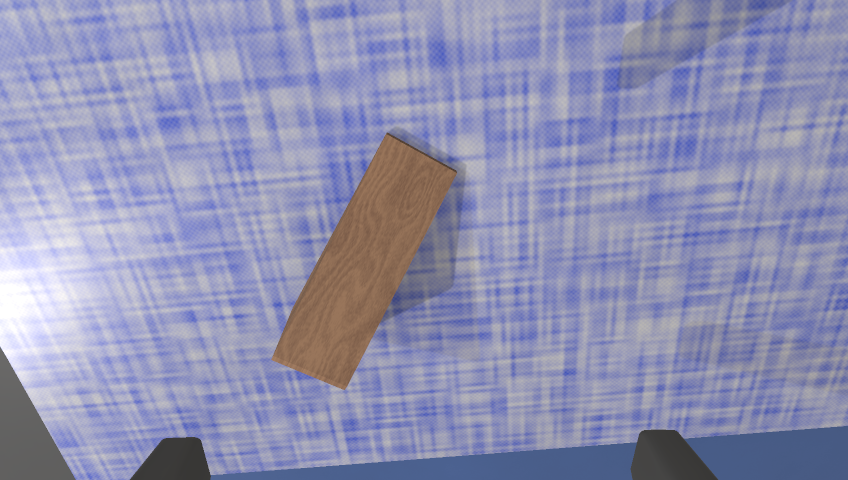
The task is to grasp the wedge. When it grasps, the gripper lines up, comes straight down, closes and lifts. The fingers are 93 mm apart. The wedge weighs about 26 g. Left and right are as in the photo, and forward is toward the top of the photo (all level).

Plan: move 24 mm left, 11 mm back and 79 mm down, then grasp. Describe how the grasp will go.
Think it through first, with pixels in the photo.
Open fingertips: (227, 304) and (478, 301)
Their height above the table: 15 mm
Way in: clear.
The fingers overlap it by 16 mm from their tips.
Width at the pads: 37 mm
Once gripped, the pads press on it about 5° from head-on.
Weight: about 26 g
Center of mass: (352, 281), 9 mm horizontally from the middle of where it's gripped
The pads can hold that.
Answer: It's held firmly, and lifts cleanly.
